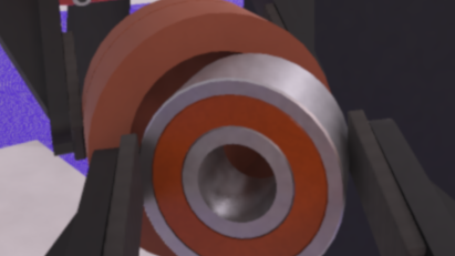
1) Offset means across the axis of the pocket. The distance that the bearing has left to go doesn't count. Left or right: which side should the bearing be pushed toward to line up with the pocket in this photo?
left
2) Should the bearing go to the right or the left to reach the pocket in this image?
The left
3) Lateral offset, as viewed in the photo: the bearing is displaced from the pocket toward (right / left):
Right
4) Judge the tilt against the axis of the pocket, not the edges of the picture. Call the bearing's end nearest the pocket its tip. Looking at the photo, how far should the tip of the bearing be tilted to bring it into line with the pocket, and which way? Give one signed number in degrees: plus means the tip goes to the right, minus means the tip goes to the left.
-29.8°
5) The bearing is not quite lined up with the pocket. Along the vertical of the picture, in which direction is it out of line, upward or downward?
Upward
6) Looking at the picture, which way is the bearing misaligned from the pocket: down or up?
Up
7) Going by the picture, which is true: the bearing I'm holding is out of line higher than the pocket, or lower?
higher
